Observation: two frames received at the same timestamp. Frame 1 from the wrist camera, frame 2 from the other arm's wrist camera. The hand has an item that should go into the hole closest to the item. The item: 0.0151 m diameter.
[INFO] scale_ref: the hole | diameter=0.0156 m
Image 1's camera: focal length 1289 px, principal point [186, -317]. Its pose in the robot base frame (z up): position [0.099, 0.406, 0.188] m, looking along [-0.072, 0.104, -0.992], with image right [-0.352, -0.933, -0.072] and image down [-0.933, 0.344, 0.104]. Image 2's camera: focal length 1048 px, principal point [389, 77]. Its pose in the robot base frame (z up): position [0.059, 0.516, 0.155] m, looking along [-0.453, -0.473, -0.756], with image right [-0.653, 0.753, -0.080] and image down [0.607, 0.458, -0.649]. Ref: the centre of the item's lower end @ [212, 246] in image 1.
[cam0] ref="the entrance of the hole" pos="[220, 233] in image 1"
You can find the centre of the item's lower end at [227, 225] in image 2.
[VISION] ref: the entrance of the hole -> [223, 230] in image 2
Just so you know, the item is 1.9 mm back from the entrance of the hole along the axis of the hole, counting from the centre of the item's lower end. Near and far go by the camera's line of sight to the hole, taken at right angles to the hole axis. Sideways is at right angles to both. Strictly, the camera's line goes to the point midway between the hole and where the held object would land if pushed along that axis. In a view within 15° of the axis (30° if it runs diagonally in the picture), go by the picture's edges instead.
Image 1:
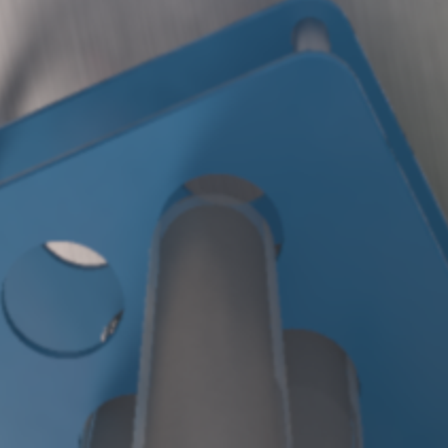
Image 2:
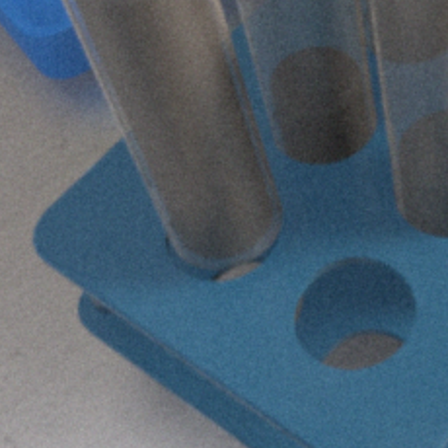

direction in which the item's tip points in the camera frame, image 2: [0.11, 0.68, 0.72]
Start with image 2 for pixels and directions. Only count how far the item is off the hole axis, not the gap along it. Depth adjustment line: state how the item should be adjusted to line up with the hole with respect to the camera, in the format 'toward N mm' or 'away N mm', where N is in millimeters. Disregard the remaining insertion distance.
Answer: away 0.8 mm
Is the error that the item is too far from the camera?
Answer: No
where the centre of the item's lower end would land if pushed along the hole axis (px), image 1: [213, 238]
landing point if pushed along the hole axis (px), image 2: [230, 232]
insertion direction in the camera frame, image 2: [0.08, 0.65, 0.76]
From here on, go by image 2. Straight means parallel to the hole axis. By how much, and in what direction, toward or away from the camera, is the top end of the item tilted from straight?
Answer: 3° away from the camera
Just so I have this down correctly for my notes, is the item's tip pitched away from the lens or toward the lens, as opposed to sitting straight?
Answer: Toward
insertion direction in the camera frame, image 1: [0.07, -0.10, 0.99]
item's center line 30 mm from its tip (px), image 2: [169, 69]
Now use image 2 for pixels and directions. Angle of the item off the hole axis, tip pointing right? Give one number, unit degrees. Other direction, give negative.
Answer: 0
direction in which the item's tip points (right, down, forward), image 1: [0.02, -0.10, 0.99]
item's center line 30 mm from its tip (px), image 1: [212, 409]
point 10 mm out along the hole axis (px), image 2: [207, 187]
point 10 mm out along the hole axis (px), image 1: [216, 279]
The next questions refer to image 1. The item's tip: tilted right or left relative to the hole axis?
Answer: left
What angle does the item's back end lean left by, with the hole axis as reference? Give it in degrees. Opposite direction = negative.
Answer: -3
